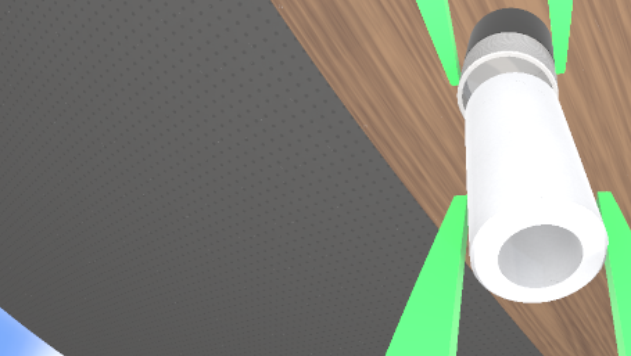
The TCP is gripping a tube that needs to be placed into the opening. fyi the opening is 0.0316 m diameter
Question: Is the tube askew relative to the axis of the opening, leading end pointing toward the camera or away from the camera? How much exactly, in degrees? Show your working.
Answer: Leading end at (513, 116)
50 mm back along its center line: (531, 210)
If it were straight, that would be at (510, 218)
The difference has a component of 8.1 px toward the camera
At about 3.05 px/mm, that's 8.1 / 3.05 = 2.7 mm
Its rear end leans asin(2.7 / 50) = 3° that way, so its leading end points away from the camera
Final answer: away, 3°

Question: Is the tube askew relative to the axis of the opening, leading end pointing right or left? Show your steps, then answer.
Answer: Leading end at (513, 116)
50 mm back along its center line: (531, 210)
If it were straight, that would be at (510, 218)
The difference has a component of 20.7 px right
At about 4.04 px/mm, that's 20.7 / 4.04 = 5.1 mm
Its rear end leans asin(5.1 / 50) = 6° that way, so its leading end points left
Final answer: left
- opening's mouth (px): (507, 98)
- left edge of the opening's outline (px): (462, 96)
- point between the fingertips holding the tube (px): (532, 200)
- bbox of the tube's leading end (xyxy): [465, 72, 560, 157]
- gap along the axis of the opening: 12.1 mm
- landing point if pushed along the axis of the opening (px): (513, 98)
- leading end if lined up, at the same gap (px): (506, 115)
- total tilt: 7°
